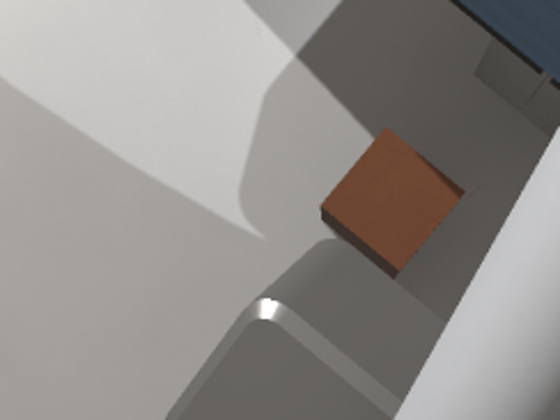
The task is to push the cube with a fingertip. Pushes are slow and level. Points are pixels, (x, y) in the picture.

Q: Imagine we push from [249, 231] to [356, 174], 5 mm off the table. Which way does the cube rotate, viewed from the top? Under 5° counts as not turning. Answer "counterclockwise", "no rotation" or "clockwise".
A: clockwise
